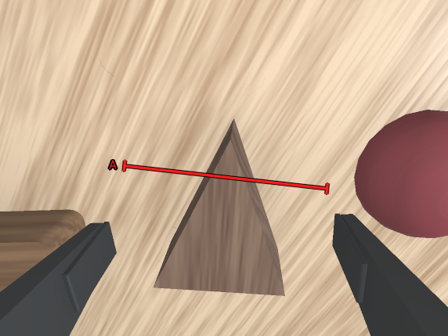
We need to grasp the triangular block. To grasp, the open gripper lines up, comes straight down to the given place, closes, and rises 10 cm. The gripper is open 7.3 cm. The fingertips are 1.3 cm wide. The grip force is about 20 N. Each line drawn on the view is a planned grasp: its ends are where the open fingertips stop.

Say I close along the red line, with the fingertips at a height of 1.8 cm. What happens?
It's held firmly, and lifts cleanly.
